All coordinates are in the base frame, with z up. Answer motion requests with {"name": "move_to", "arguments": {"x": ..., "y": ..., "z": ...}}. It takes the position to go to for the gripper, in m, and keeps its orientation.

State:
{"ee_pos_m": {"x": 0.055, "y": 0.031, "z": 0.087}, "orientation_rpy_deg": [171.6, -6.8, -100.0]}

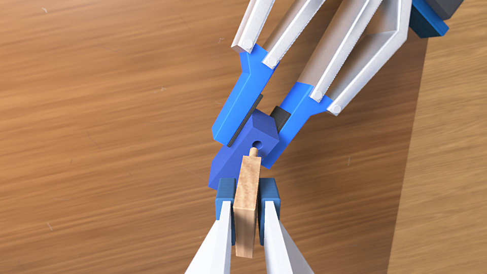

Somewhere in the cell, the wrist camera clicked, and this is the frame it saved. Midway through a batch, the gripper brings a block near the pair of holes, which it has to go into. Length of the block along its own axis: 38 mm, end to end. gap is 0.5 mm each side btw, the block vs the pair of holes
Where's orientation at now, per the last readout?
[171.6, -6.8, -100.0]
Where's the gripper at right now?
{"x": 0.055, "y": 0.031, "z": 0.087}
